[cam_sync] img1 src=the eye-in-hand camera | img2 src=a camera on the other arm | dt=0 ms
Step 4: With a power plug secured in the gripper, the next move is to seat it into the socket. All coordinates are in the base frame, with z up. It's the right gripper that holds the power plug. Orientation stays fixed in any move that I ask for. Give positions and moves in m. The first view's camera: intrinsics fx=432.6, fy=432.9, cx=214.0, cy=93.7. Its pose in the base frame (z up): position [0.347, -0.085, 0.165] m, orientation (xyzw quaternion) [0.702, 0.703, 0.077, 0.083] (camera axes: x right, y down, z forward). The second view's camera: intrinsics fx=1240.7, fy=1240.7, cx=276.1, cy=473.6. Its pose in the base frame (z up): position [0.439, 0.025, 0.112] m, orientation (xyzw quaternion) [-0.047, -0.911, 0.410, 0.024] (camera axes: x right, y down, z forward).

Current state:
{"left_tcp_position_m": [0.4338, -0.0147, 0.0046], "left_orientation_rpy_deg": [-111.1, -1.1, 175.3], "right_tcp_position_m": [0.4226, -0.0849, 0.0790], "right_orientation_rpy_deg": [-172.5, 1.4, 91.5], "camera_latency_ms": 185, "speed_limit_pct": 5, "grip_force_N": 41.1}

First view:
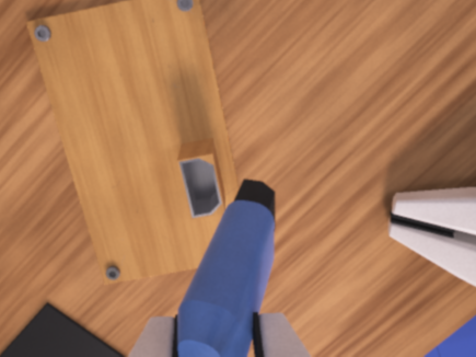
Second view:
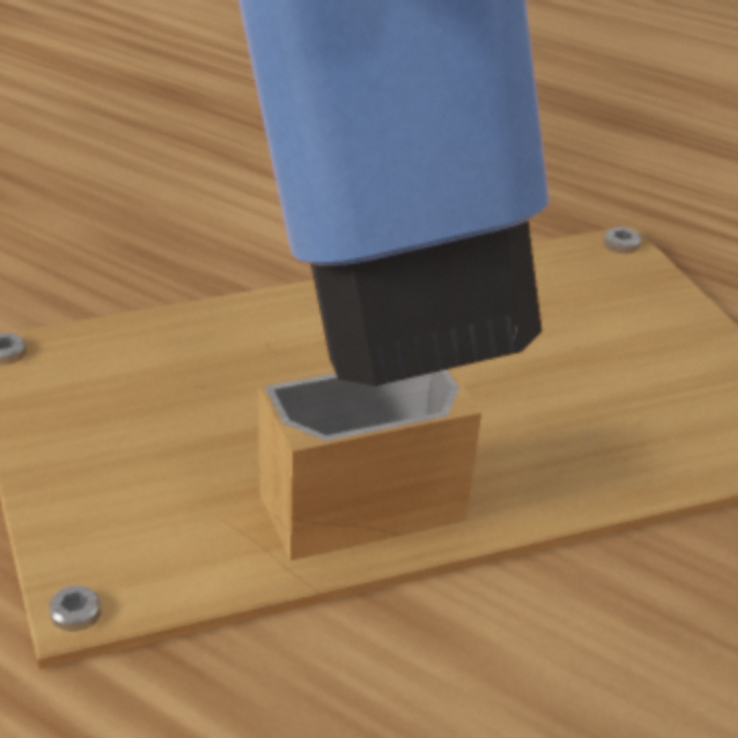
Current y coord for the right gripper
-0.0849
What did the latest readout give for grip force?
41.1 N
